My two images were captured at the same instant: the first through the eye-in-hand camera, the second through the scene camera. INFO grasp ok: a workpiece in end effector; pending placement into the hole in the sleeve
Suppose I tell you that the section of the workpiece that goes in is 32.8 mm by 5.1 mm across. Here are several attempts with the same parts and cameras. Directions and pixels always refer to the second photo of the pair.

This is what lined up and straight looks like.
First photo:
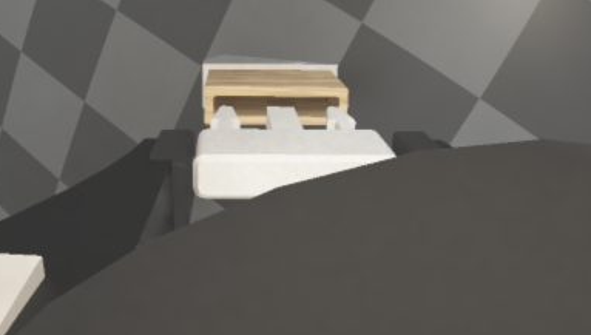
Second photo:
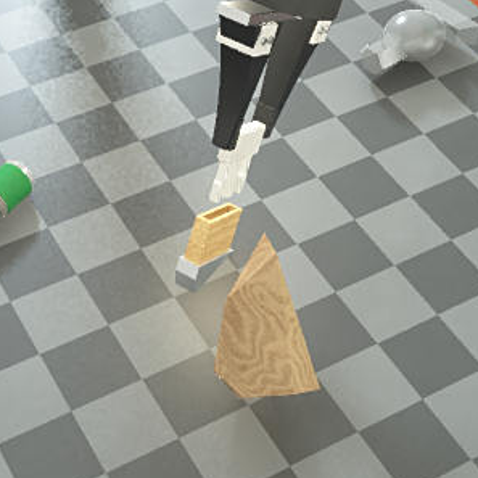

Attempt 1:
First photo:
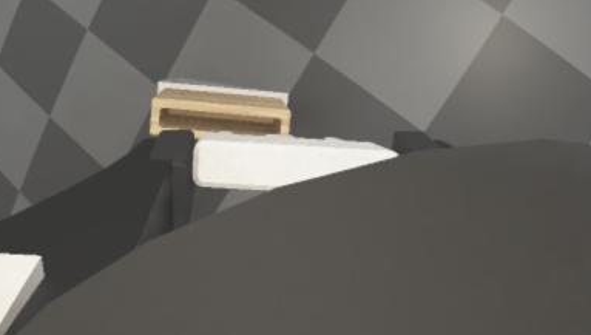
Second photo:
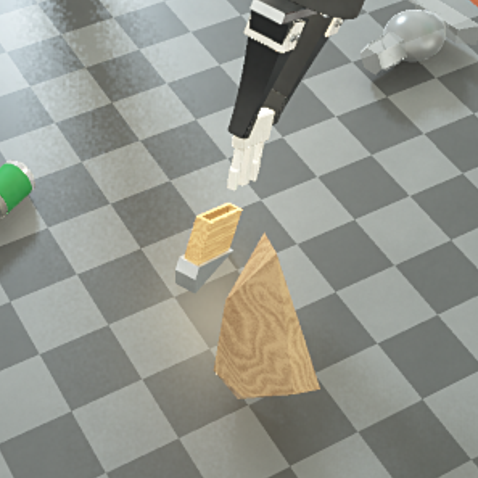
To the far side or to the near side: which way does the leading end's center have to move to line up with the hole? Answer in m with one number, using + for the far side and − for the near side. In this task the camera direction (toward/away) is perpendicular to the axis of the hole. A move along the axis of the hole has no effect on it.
-0.0130

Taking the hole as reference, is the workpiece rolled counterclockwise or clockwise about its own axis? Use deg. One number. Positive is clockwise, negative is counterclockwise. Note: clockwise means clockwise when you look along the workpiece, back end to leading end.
-2

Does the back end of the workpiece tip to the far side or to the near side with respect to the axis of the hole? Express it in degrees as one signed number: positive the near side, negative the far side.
-2
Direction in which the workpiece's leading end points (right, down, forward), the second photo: [-0.19, 0.94, 0.27]
